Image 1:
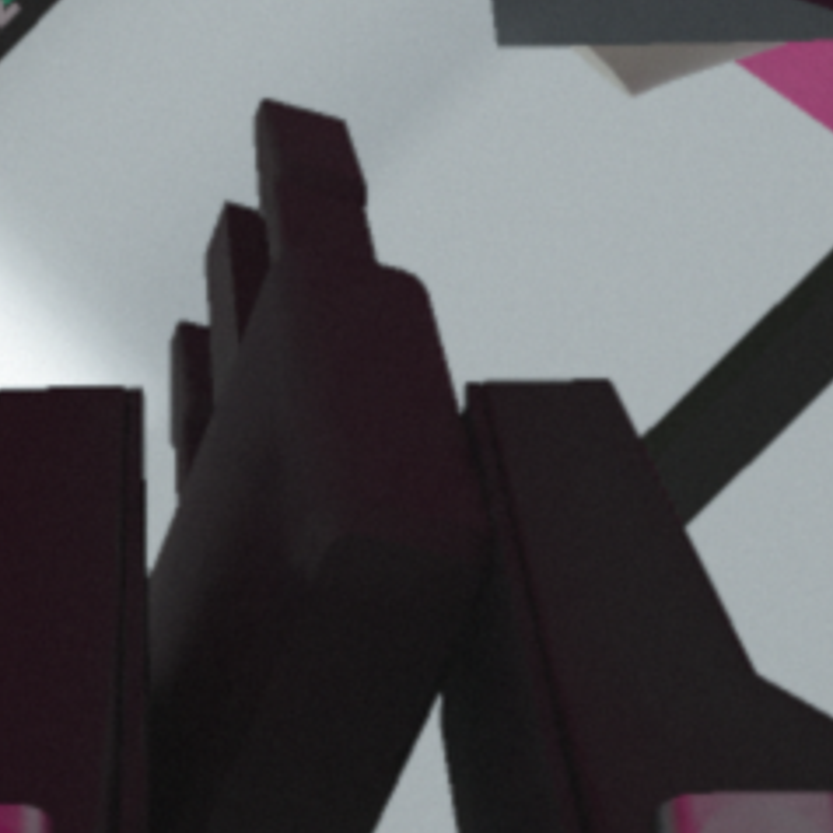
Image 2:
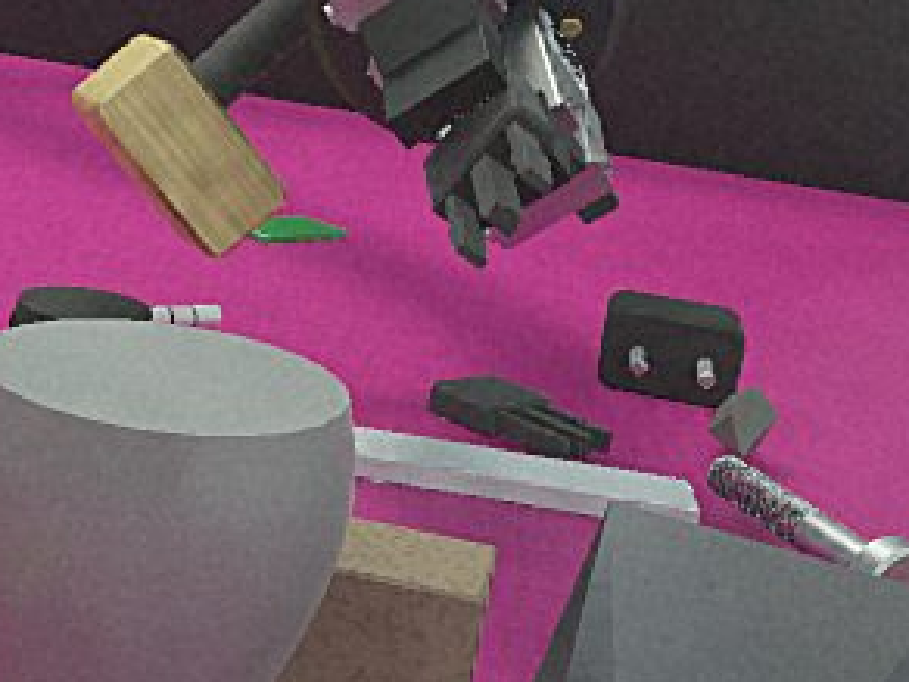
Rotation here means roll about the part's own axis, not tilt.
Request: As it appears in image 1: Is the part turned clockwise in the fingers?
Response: Yes
